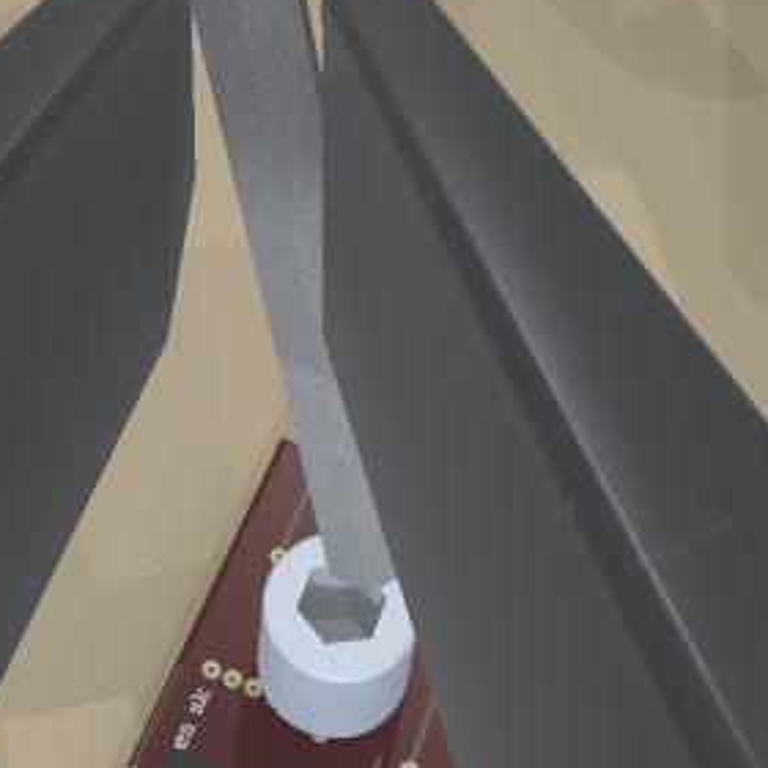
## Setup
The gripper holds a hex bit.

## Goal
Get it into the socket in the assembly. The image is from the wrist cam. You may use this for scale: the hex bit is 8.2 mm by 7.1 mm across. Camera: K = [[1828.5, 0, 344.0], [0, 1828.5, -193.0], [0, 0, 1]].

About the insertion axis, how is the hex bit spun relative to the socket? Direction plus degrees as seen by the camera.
CCW 21.1°
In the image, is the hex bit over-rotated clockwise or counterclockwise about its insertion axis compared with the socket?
counterclockwise
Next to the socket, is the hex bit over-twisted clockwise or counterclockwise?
counterclockwise
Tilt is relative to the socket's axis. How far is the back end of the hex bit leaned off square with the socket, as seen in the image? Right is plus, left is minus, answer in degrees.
-12.6°
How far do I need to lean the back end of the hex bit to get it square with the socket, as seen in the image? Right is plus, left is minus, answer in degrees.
12.6°
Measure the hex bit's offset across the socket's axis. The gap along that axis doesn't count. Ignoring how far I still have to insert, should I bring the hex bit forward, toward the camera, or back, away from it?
I should bring it back.
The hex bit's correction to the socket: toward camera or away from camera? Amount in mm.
Away from camera, 3.1 mm.
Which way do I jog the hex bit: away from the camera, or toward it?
away
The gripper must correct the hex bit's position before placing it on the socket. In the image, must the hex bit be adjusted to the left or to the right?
To the left
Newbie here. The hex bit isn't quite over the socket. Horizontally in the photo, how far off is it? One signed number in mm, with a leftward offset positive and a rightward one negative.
-1.9 mm
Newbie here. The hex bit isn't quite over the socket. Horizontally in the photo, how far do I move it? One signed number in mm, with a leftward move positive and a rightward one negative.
+1.9 mm
